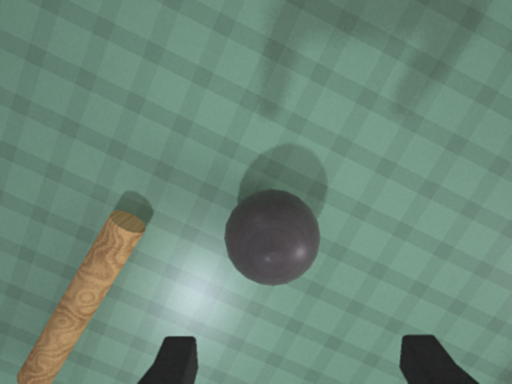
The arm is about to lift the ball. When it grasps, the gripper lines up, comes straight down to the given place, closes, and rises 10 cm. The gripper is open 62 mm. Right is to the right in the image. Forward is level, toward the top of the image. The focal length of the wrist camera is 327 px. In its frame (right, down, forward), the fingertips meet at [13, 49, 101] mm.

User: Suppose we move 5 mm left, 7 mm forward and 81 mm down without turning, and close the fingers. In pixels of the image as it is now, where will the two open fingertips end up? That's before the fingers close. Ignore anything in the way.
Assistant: [216, 237] and [330, 236]

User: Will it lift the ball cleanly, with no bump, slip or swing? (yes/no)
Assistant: yes

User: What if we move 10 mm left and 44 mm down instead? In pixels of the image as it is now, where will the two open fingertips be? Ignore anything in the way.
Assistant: [194, 281] and [335, 280]

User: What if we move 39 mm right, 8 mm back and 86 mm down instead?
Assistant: [296, 259] and [406, 257]

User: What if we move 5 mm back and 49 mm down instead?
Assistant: [218, 285] and [354, 284]
